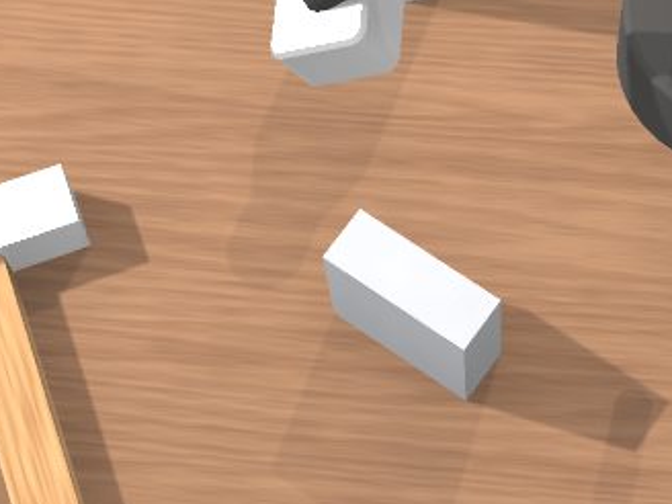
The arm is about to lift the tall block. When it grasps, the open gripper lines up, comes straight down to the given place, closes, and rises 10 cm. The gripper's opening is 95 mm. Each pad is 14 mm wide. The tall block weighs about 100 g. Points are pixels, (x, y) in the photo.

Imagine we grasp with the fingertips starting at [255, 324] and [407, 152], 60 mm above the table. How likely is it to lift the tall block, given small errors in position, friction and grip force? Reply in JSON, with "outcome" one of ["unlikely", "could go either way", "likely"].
{"outcome": "could go either way"}
